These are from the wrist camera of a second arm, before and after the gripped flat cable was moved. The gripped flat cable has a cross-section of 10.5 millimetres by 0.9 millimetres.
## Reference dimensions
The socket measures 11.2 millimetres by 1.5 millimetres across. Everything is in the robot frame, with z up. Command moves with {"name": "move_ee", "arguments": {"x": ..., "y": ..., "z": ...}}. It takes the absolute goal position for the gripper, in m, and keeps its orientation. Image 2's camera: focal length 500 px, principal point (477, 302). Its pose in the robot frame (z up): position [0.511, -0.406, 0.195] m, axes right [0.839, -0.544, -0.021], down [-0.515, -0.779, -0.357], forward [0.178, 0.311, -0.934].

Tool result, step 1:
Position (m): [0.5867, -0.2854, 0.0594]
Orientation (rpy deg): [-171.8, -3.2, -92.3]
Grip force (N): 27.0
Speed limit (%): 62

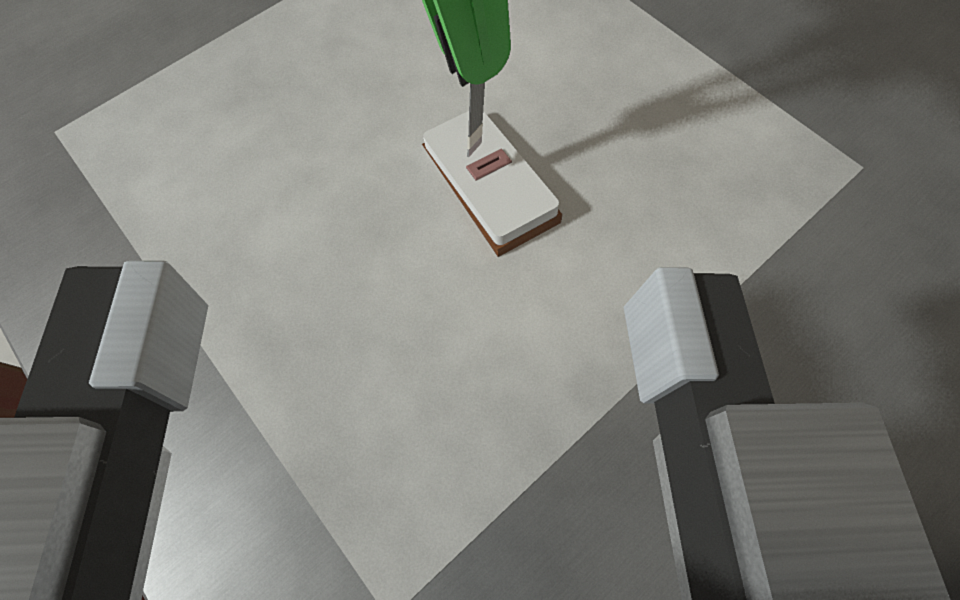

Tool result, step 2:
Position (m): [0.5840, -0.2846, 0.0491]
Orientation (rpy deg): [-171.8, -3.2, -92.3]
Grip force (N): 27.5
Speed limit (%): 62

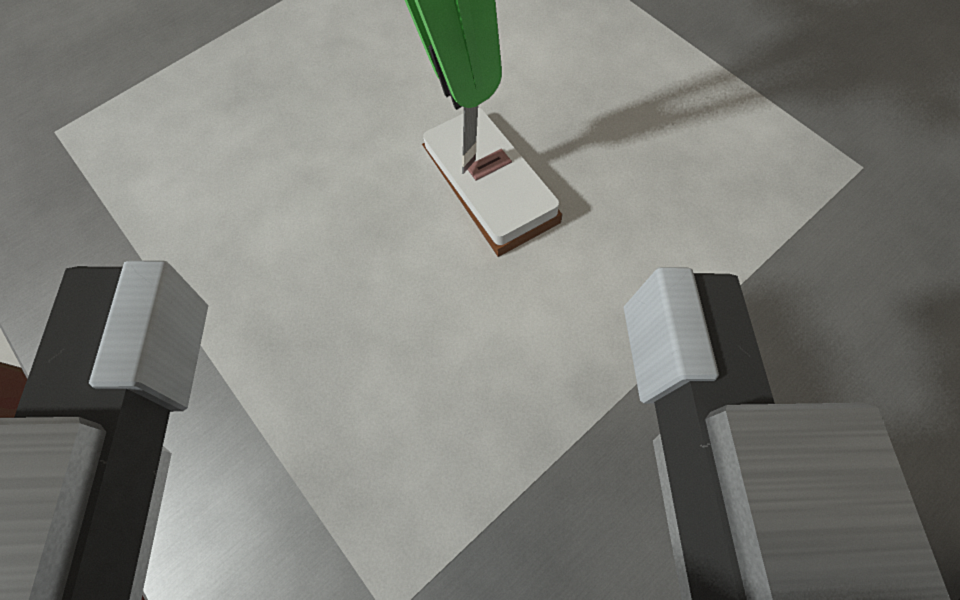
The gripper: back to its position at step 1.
{"name": "move_ee", "arguments": {"x": 0.5867, "y": -0.2854, "z": 0.0594}}
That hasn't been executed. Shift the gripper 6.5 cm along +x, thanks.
{"name": "move_ee", "arguments": {"x": 0.6490, "y": -0.2846, "z": 0.0491}}
